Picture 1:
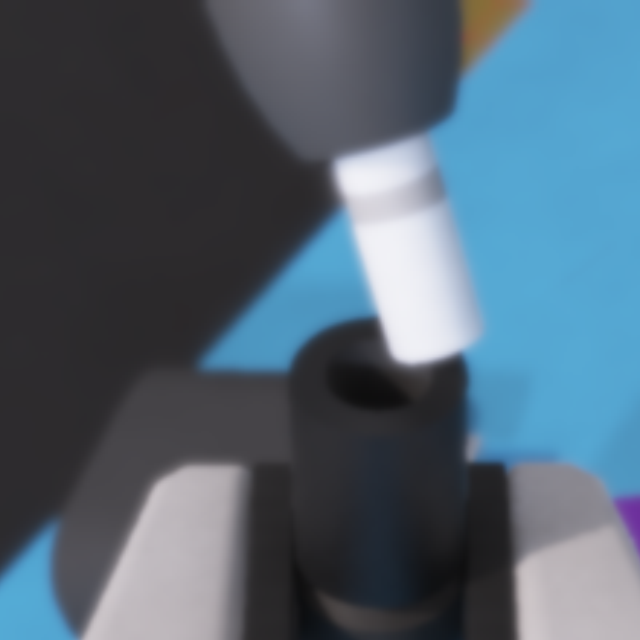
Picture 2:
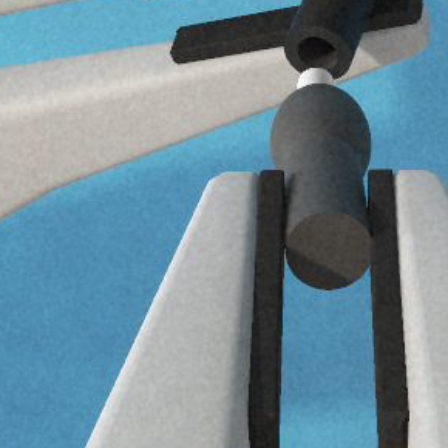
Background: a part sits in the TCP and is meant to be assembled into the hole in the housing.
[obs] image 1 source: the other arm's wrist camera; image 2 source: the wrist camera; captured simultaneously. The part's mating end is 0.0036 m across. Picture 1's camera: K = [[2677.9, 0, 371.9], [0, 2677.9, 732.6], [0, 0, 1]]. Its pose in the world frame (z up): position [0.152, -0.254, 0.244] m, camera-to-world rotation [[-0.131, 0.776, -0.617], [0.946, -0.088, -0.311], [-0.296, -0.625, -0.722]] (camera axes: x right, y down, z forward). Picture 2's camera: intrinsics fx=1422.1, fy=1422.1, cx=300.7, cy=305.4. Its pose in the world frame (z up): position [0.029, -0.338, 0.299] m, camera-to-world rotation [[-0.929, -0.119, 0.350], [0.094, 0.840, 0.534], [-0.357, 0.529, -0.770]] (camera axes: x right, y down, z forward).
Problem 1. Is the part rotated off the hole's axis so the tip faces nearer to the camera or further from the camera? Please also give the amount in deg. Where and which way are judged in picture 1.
nearer, 23°

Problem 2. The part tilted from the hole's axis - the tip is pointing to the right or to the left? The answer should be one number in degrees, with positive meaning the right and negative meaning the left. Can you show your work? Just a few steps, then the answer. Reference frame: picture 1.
Tip at [439, 342]
10 mm back along its center line: [362, 83]
If it were straight, that would be at [443, 119]
The difference has a component of 80.5 px to the left
At about 28.58 px/mm, that's 80.5 / 28.58 = 2.8 mm
Its back end leans asin(2.8 / 10) = 16° that way, so its tip points to the right
Final answer: 16

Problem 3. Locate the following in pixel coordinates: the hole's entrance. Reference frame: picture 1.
[378, 374]

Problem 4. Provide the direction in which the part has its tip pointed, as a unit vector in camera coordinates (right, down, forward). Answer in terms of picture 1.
[0.28, 0.87, 0.41]

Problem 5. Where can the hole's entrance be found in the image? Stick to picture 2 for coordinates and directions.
[317, 53]

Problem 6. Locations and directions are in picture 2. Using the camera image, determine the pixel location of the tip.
[315, 84]

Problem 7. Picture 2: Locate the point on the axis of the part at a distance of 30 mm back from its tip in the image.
[326, 214]

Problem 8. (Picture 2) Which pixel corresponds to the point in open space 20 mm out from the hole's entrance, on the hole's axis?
[257, 199]

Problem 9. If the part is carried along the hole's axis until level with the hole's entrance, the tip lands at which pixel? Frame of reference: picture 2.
[321, 72]

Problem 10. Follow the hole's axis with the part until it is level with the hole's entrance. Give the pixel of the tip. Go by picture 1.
[439, 381]
